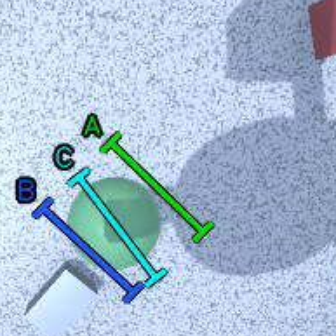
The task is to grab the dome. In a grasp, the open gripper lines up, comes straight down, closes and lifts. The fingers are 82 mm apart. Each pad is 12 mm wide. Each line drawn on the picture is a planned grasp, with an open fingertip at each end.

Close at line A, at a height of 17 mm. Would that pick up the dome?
No.
